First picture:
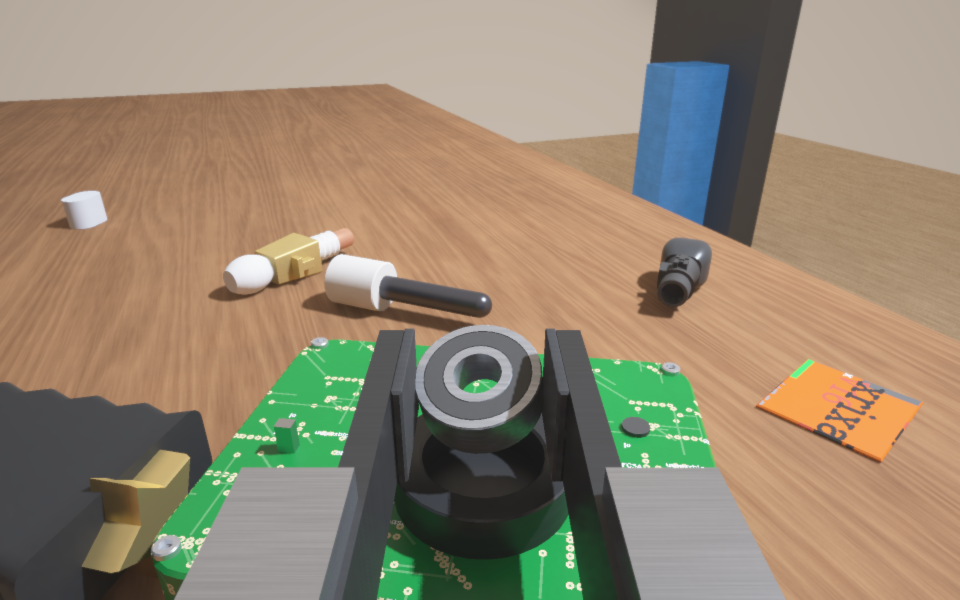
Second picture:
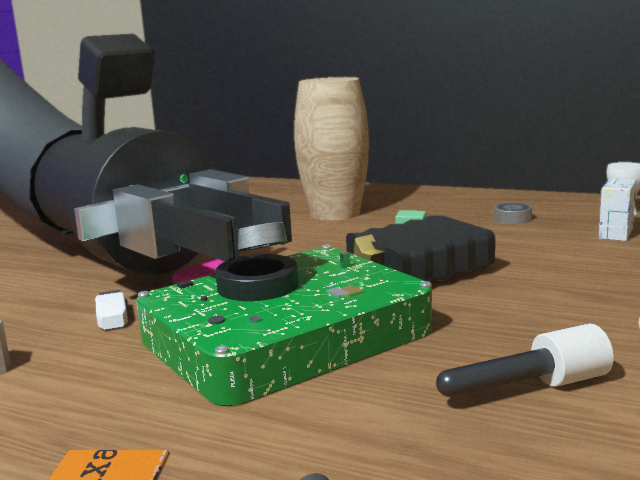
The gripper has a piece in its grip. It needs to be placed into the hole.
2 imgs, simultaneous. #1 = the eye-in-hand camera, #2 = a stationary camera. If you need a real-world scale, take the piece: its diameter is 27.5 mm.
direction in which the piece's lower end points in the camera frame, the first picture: [0.12, 0.68, 0.72]
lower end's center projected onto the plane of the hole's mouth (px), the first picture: (482, 438)
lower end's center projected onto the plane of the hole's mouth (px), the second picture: (261, 268)
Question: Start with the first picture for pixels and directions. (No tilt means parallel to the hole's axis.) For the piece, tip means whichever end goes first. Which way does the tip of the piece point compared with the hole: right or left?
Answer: Right
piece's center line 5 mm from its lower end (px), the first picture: (479, 385)
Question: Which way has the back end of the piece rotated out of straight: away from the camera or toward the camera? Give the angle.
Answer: Toward the camera, 20.3°
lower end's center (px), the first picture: (482, 398)
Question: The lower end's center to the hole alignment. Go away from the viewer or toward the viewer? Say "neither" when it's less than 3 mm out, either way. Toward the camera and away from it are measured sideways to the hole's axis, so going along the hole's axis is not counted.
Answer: toward
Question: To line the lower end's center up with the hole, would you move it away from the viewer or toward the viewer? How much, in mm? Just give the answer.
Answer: toward, 4 mm
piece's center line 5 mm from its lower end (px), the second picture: (258, 236)
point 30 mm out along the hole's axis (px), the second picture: (251, 208)
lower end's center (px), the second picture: (260, 246)
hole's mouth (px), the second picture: (256, 266)
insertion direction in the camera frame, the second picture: [0.05, 0.96, 0.29]
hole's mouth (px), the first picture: (483, 450)
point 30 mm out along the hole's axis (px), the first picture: (483, 334)
